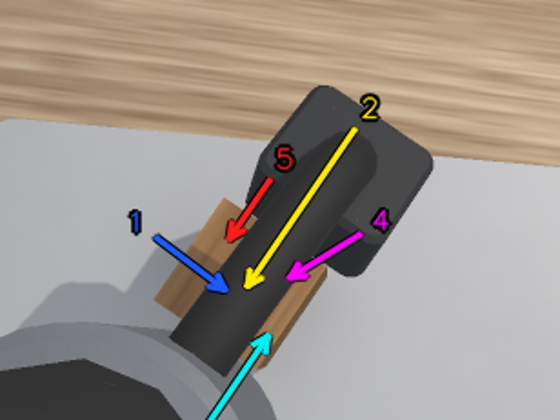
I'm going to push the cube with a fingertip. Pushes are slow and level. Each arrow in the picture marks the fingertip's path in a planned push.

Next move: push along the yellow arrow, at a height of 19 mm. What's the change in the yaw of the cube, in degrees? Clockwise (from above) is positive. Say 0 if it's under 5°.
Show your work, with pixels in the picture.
The push goes from [354, 129] to [247, 286].
In the picture, it goes mostly down.
The center of mass is at [246, 287].
The push's line passes through the center of mass.
Pushing down, through the center of mass, slides it with almost no turn.
Answer: 0
